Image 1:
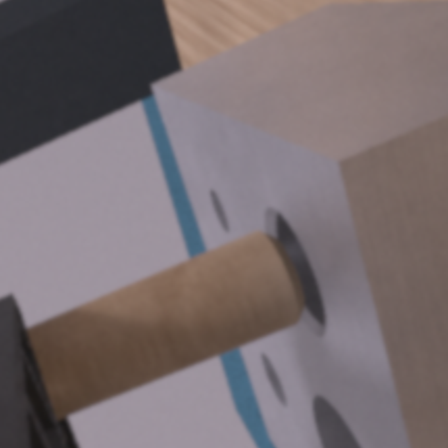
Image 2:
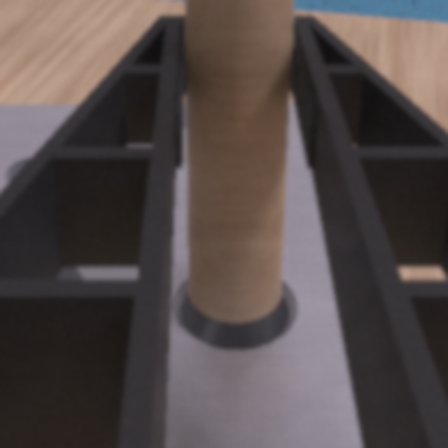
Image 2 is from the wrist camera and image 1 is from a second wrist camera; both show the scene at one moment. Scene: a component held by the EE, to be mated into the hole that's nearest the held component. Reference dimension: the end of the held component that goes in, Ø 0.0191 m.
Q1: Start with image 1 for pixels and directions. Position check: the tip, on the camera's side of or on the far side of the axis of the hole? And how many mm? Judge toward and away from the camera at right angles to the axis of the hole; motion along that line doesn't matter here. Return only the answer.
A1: 1 mm to the far side
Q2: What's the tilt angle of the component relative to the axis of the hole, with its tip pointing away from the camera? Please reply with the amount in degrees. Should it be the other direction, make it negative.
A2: 0
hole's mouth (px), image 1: (293, 272)
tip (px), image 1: (286, 273)
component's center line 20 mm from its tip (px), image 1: (184, 315)
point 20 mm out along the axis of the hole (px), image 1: (190, 314)
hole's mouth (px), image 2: (234, 304)
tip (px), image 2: (234, 296)
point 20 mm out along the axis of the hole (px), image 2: (236, 224)
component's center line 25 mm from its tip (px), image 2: (236, 196)
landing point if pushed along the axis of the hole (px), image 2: (234, 301)
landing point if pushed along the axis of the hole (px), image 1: (292, 271)
